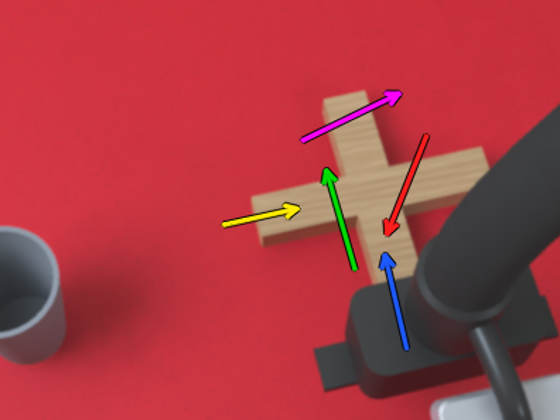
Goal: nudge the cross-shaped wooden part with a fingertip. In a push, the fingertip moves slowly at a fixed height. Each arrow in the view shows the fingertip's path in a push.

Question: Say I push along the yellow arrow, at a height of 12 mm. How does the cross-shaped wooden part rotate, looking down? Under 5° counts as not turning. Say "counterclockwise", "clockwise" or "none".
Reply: none
